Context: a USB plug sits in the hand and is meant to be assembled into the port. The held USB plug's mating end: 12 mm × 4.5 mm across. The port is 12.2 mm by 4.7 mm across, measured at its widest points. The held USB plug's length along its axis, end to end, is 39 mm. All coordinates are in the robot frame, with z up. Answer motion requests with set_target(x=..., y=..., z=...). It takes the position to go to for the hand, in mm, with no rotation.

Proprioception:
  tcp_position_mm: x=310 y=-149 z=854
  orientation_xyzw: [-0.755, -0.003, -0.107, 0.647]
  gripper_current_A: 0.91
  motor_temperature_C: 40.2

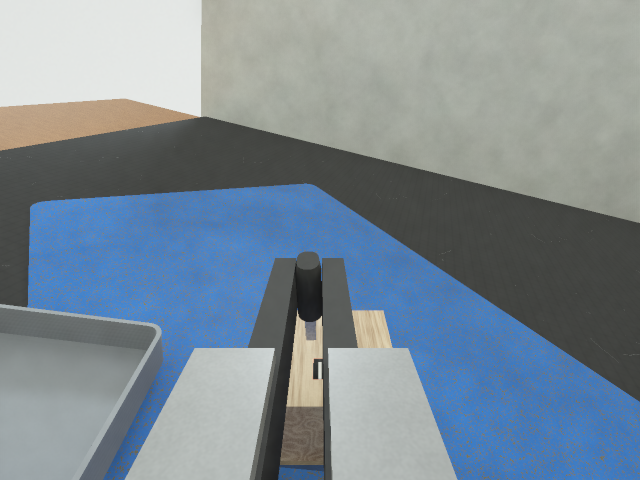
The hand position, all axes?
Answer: x=310 y=-149 z=854
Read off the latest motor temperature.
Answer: 40.2 C
